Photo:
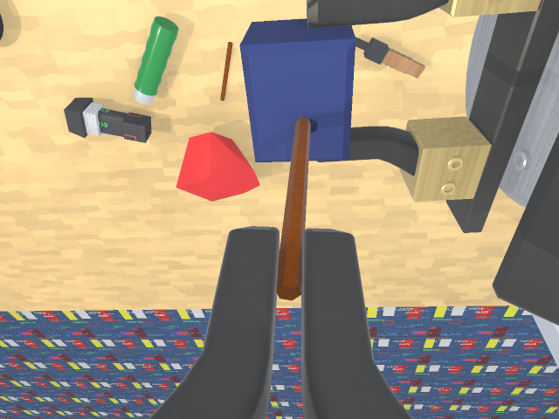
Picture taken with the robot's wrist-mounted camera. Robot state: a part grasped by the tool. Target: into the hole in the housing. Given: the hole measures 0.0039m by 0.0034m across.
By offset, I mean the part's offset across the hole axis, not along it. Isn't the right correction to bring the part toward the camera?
No
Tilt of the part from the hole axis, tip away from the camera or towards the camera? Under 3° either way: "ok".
ok
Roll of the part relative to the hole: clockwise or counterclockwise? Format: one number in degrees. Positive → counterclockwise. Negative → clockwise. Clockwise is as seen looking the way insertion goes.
16.6
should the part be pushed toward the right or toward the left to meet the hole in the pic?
toward the right
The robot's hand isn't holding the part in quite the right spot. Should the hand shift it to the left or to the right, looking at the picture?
It should shift it to the right.
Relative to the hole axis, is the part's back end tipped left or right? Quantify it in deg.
1.3° left
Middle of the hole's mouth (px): [309, 126]
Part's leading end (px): [303, 123]
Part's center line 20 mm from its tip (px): [298, 174]
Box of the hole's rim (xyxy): [301, 118, 317, 133]
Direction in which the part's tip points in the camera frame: [0.09, -0.64, 0.77]
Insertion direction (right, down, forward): [0.07, -0.64, 0.77]
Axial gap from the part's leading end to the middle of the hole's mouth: 0 mm
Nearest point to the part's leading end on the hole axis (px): [309, 126]
